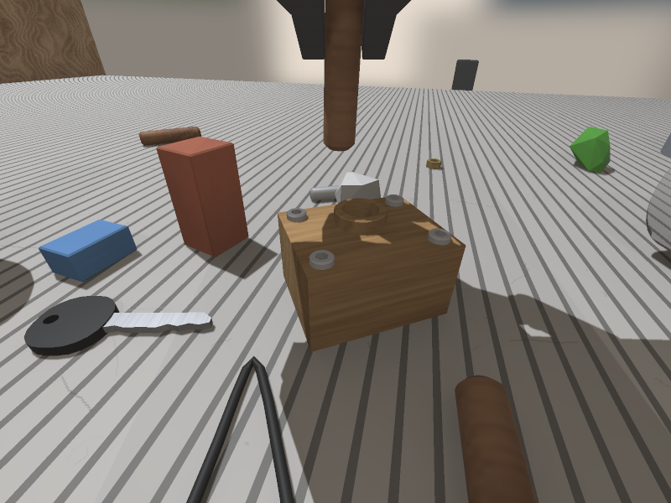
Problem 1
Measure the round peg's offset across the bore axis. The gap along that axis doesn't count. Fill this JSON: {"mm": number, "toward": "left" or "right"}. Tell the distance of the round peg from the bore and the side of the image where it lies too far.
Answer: {"mm": 8.3, "toward": "left"}
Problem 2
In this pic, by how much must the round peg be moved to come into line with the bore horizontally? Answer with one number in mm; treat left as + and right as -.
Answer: -8.3 mm
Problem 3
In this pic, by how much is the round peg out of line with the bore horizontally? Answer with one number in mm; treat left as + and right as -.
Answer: +8.3 mm
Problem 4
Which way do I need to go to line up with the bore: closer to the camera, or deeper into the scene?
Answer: Closer to the camera.
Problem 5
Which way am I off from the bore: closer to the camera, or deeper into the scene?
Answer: Deeper into the scene.
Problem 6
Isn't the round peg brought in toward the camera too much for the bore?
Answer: No
